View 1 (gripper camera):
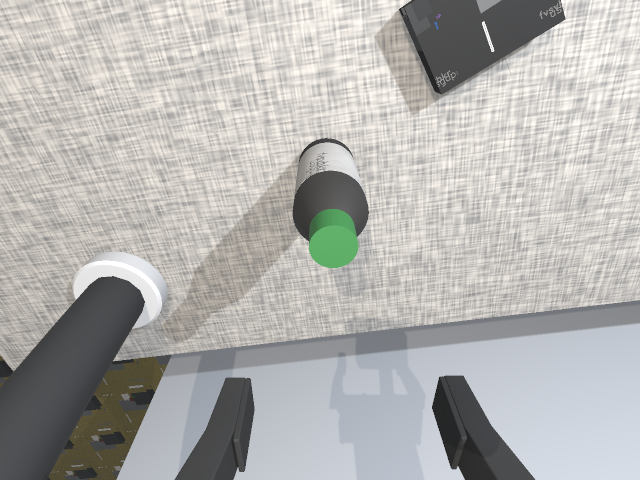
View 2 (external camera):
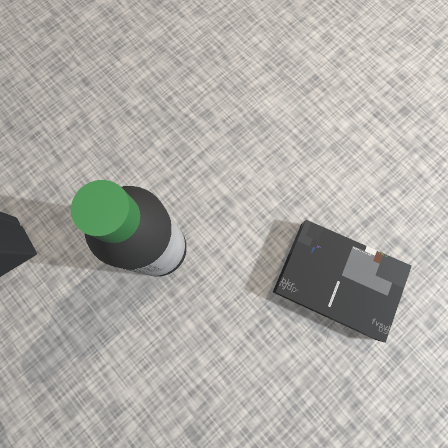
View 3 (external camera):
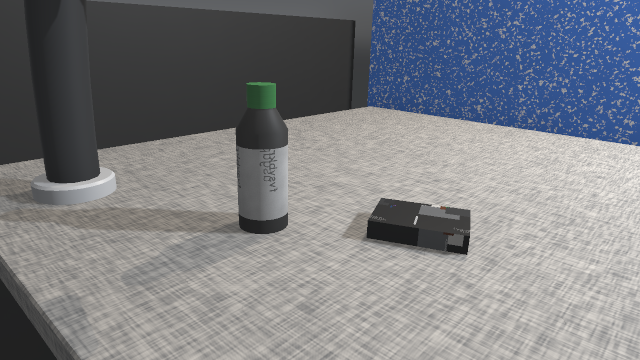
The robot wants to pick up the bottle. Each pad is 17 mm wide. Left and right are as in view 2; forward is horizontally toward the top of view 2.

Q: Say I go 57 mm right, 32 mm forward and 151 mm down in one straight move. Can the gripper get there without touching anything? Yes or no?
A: Yes
